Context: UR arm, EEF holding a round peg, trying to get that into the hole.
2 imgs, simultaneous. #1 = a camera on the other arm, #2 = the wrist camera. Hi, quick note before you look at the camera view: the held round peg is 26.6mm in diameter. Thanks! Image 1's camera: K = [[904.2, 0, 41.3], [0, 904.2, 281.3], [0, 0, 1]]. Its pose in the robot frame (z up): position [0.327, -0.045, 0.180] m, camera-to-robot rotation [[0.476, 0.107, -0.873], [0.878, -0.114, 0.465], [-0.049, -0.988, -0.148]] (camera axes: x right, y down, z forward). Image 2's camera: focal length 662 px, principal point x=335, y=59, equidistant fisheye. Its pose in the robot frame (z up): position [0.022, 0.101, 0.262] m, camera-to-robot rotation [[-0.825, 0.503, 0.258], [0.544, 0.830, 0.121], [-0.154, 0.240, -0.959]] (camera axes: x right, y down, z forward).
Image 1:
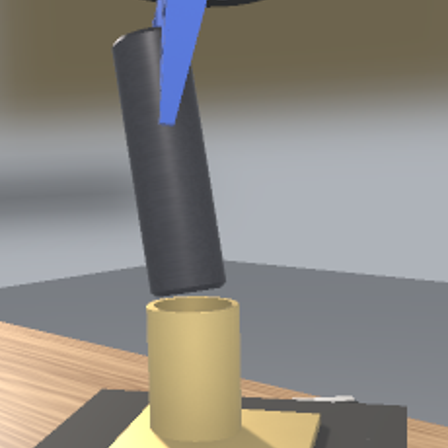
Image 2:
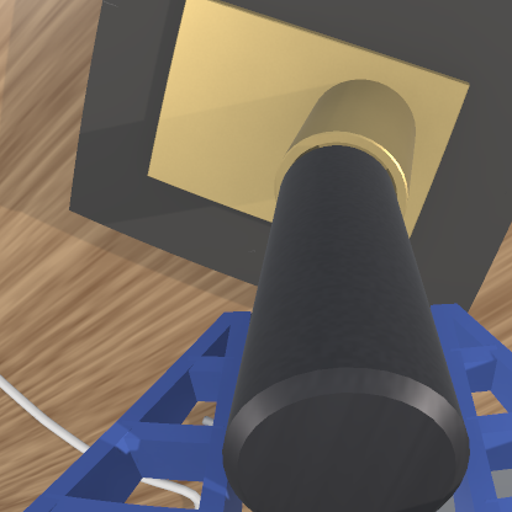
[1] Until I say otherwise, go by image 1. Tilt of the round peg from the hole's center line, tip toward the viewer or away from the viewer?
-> Toward
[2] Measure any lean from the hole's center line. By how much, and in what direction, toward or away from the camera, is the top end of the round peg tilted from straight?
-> 8.9° away from the camera
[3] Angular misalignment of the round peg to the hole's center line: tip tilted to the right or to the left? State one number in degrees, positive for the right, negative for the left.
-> 7.5
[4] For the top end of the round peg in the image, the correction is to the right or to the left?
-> right
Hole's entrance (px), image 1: x=192, y=304
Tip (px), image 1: x=189, y=292
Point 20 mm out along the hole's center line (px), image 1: x=191, y=247
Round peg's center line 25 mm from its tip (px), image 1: x=177, y=221
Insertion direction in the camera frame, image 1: [0.05, 0.99, 0.15]
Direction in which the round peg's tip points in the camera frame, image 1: [0.15, 0.99, -0.03]
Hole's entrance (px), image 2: x=339, y=195
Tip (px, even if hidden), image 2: x=336, y=198
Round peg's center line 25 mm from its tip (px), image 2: x=338, y=240
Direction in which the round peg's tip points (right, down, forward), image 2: [-0.01, -0.12, 0.99]
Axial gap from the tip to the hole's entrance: 4.2 mm
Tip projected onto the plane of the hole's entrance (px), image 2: x=339, y=191
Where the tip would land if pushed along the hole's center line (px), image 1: x=189, y=304
